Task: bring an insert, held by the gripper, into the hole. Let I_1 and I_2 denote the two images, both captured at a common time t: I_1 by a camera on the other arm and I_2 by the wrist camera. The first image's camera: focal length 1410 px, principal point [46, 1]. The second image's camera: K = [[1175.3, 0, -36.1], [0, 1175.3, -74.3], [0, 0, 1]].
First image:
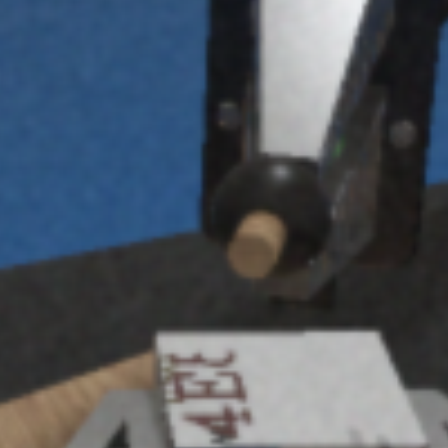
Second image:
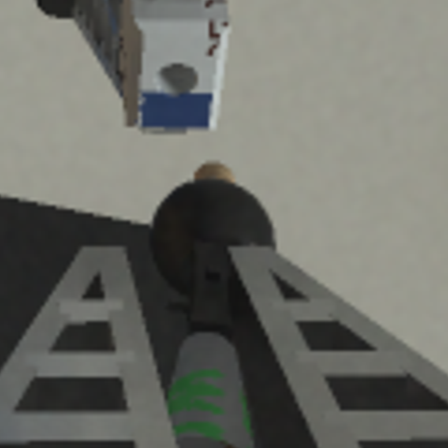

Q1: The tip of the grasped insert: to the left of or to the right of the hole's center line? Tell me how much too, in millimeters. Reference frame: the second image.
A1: right, 2.9 mm

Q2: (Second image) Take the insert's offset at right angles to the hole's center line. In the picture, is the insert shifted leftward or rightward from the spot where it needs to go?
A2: It's shifted rightward.

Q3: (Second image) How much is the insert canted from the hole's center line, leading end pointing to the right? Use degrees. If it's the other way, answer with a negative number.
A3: 6

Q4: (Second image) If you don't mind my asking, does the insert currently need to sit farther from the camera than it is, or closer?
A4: farther

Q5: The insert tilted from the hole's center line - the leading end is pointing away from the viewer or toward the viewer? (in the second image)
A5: away

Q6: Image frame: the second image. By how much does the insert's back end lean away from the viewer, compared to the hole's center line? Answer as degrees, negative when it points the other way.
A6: -20

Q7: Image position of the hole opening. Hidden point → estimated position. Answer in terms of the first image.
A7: [266, 389]

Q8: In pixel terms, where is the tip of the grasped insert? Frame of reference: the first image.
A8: [251, 256]

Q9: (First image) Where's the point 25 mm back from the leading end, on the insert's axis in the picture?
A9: [280, 197]

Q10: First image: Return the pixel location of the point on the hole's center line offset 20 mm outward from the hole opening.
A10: [236, 288]

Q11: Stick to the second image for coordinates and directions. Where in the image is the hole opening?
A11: [176, 80]

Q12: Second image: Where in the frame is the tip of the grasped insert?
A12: [213, 179]

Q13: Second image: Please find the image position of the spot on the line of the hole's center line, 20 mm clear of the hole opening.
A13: [191, 175]

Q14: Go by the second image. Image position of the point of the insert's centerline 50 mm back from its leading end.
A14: [206, 421]

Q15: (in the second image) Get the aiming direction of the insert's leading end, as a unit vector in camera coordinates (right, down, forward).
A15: [0.21, -0.26, 0.94]

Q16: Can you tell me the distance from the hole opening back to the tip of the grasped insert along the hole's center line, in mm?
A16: 22.6 mm

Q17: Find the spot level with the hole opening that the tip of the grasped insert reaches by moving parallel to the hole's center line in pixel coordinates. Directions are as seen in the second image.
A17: [194, 70]

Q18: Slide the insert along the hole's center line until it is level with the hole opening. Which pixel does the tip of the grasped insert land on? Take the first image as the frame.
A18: [286, 366]

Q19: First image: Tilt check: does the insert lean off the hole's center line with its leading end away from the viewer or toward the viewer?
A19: toward
